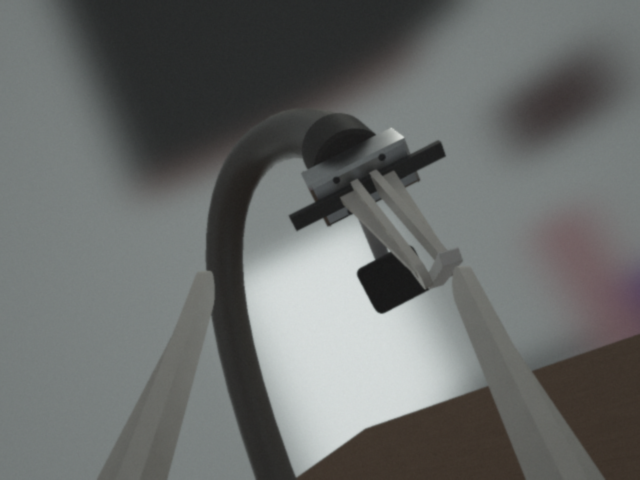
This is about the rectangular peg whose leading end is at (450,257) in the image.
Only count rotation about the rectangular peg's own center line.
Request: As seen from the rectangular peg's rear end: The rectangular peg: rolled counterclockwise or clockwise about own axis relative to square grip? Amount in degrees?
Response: counterclockwise, 10°
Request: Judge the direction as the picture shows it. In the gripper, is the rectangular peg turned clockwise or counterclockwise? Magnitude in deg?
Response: clockwise, 10°
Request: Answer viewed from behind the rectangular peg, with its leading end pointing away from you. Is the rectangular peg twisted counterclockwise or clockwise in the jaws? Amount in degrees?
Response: counterclockwise, 10°
